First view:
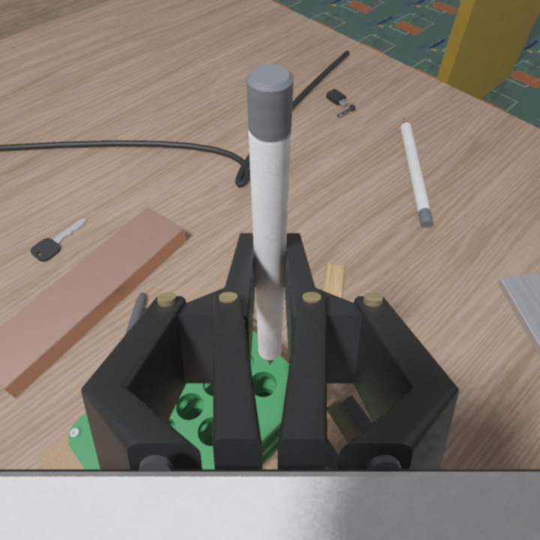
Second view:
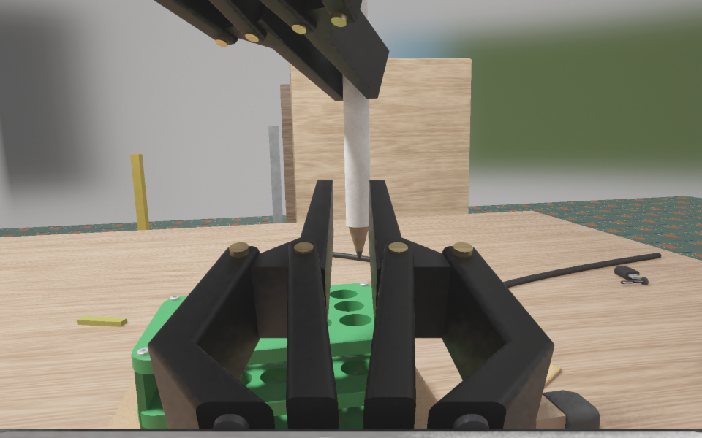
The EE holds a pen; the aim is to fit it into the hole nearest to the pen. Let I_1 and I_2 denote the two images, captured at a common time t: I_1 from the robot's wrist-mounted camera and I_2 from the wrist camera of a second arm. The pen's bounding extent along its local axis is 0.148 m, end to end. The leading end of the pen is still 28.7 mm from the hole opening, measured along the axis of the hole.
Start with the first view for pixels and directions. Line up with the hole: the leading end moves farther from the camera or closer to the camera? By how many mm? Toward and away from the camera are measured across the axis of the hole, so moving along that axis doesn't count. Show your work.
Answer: The first view: leading end at (269, 363), hole at (263, 384)
The second view: leading end at (359, 258), hole at (355, 319)
Let g be the gap along the axis, d the offset away from the first view's camera, and s the offset to the right in the first view
s ≈ 3.5 mm
In the first view it looks 9.6 mm out along the axis: 0.38 g + 0.93 d - 0.02 s = 9.6
In the second view it looks 25.4 mm out along the axis: 0.93 g + 0.31 d - 0.21 s = 25.4
Solving: g = 28.5 mm, d = -1.3 mm
=> farther, 1.3 mm
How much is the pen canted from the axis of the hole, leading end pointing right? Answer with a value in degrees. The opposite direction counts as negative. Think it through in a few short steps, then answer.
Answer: Leading end at (269, 363)
50 mm back along its center line: (269, 308)
If it were straight, that would be at (269, 308)
The difference has a component of 0.0 px right
At about 2.54 px/mm, that's 0.0 / 2.54 = 0.0 mm
Its top leans asin(0.0 / 50) = 0° that way
=> 0
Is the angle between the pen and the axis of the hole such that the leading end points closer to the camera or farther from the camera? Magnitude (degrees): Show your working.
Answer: If it were straight, the pen would be seen about 25° from end-on
It's seen about 25° from end-on
Its top leans 25 - 25 = 0°
=> 0°
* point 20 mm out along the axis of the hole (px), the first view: (262, 368)
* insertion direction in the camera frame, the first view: [0.00, 0.59, 0.81]
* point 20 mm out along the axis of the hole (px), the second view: (354, 276)
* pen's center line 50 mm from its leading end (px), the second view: (357, 140)
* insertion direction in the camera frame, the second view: [0.02, 0.98, 0.18]
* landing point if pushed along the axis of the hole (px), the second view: (360, 322)
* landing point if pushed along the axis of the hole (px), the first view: (269, 386)
